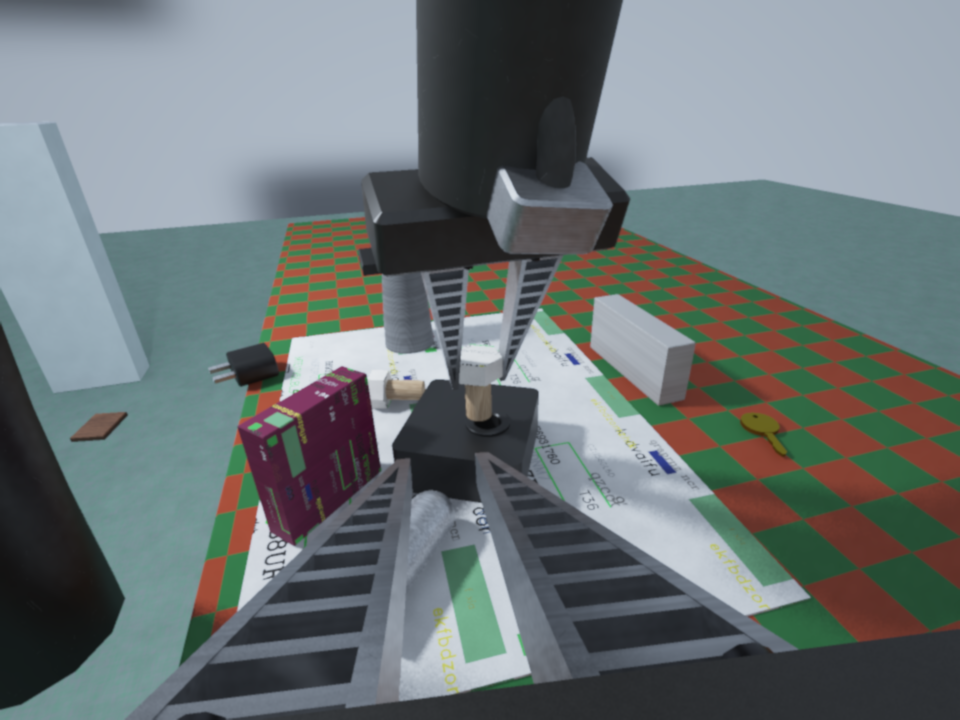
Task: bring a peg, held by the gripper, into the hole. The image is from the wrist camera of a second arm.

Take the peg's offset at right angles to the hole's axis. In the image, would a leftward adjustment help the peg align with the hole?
No
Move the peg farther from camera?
Yes
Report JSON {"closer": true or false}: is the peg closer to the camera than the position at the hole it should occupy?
{"closer": true}
